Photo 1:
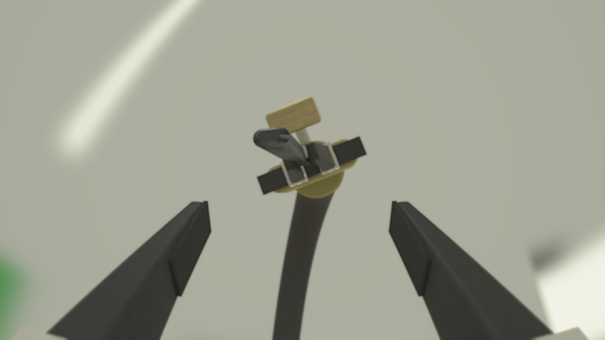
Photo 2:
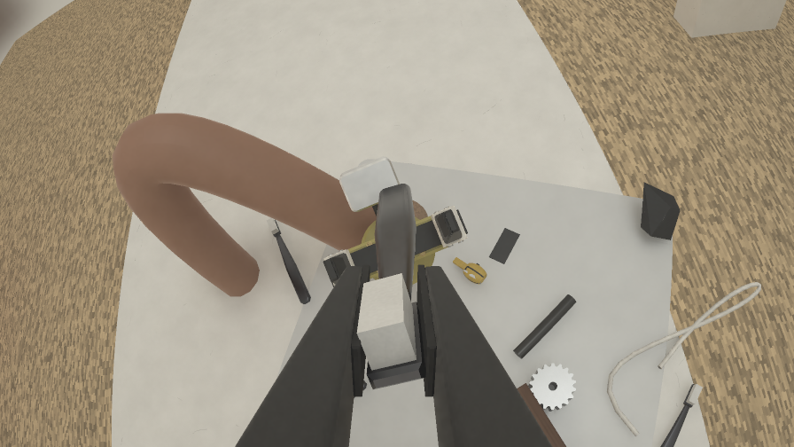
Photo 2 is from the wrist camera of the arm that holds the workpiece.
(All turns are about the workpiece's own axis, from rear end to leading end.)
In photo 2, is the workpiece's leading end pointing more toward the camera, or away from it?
Away

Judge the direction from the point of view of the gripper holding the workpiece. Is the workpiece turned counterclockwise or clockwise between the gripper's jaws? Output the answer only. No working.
Counterclockwise

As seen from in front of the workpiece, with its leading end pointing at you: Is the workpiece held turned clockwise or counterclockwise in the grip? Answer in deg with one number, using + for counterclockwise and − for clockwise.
-16
